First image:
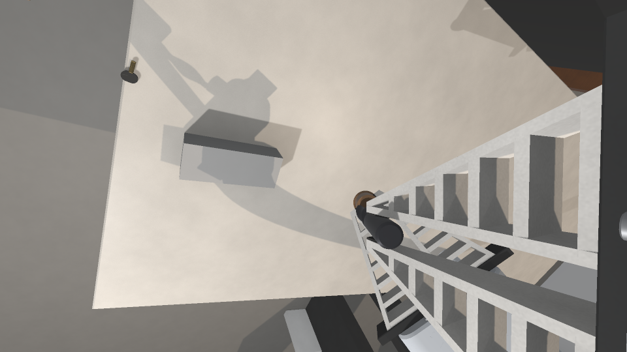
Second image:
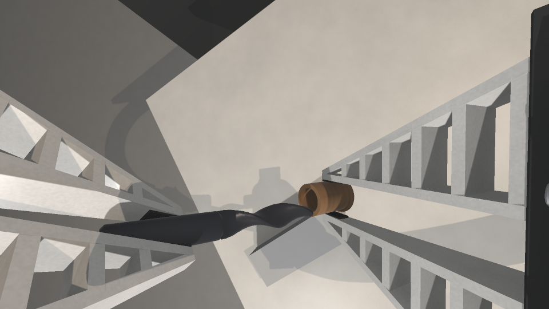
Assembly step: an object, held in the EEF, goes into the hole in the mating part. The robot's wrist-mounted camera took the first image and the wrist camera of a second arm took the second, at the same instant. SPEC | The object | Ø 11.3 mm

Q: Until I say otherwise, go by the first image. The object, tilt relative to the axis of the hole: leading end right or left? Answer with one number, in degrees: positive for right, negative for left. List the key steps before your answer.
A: Leading end at [362, 211]
50 mm back along its center line: [374, 222]
If it were straight, that would be at [370, 224]
The difference has a component of 4.3 px right
At about 1.9 px/mm, that's 4.3 / 1.9 = 2.3 mm
Its back end leans asin(2.3 / 50) = 3° that way, so its leading end points left
Answer: -3
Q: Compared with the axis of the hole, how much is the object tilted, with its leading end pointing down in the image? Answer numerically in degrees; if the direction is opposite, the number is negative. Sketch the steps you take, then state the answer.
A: Leading end at [362, 211]
50 mm back along its center line: [374, 222]
If it were straight, that would be at [370, 224]
The difference has a component of 2.4 px up in the image
At about 1.85 px/mm, that's 2.4 / 1.85 = 1.3 mm
Its back end leans asin(1.3 / 50) = 1° that way, so its leading end points down in the image
Answer: 1
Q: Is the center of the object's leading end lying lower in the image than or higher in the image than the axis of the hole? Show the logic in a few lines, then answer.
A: Leading end at [362, 211], hole at [368, 206]
Gap along the axis ≈ 2.2 mm
Pushed straight in, it lands at [362, 210]
Its miss has a component of 4.5 px down in the image
Scale that way ≈ 1.35 px/mm
Offset = 4.5 / 1.35 = 3.3 mm
Answer: lower
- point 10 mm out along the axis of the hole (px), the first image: [370, 208]
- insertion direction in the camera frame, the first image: [0.11, -0.03, 0.99]
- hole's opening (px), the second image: [308, 200]
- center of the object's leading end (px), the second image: [305, 211]
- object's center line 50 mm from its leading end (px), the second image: [211, 226]
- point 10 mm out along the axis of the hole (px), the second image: [293, 202]
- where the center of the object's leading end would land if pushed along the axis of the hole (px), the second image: [308, 210]
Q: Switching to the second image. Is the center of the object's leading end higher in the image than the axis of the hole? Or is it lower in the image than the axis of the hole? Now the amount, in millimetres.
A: lower, 5.2 mm
